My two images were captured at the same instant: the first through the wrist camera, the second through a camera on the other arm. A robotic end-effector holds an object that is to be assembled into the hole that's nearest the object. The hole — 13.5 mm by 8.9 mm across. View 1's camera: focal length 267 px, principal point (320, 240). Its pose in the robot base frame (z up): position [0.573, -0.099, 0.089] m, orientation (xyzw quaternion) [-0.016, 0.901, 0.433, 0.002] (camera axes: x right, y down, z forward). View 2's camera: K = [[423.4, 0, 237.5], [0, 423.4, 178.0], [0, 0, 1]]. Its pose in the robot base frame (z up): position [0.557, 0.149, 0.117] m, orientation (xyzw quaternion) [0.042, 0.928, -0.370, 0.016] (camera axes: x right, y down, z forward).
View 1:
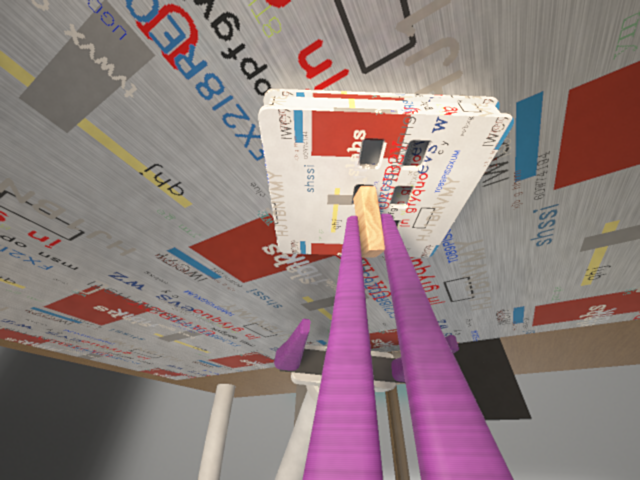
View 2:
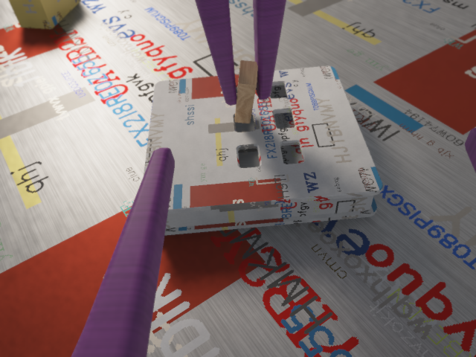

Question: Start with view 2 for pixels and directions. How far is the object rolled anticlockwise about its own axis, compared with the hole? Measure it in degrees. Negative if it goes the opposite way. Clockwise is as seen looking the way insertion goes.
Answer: -8

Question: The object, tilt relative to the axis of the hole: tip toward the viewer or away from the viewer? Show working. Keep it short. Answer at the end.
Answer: If it were straight, the object would be seen about 52° from end-on
It's seen about 33° from end-on
Its rear end leans 52 - 33 = 19° toward the viewer, so its tip points away from the viewer
Answer: away

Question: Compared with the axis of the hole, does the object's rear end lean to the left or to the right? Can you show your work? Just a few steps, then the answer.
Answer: Tip at (243, 112)
30 mm back along its center line: (248, 72)
If it were straight, that would be at (239, 56)
The difference has a component of 7.7 px to the right
At about 2.36 px/mm, that's 7.7 / 2.36 = 3.3 mm
Its rear end leans asin(3.3 / 30) = 6° that way, so its tip points to the left
Answer: right

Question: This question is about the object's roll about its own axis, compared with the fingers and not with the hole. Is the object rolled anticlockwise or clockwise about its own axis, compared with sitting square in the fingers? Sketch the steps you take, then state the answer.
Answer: Across its tip, its midline runs from (235, 111) to (250, 112)
Square in the fingers, that would run from (235, 113) to (250, 111)
So it's rolled about 16° clockwise
Answer: clockwise

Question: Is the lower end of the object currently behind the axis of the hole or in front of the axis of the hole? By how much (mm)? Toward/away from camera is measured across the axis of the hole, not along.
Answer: behind, 4.2 mm

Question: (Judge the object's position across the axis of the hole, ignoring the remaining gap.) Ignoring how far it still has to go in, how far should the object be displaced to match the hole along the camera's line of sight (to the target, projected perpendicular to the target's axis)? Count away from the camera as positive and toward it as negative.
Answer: -4.2 mm
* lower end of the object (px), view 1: (364, 193)
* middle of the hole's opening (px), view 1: (362, 196)
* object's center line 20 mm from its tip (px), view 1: (369, 232)
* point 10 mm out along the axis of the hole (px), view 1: (364, 210)
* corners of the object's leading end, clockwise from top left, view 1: (360, 186), (376, 186), (367, 199), (353, 198)
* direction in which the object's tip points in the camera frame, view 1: [-0.07, -0.94, 0.32]
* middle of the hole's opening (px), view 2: (244, 121)
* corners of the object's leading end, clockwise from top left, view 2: (236, 100), (251, 102), (250, 123), (234, 122)
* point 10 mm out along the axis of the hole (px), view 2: (243, 104)
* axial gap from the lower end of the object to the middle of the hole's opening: 2.5 mm
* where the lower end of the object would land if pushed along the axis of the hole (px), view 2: (243, 116)
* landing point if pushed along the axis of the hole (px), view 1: (363, 189)

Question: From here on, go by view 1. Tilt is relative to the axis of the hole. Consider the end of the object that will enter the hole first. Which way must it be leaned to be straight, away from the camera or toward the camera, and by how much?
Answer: Away from the camera, 21°

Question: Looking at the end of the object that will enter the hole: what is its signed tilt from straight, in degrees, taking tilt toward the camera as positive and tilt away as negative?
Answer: 21°
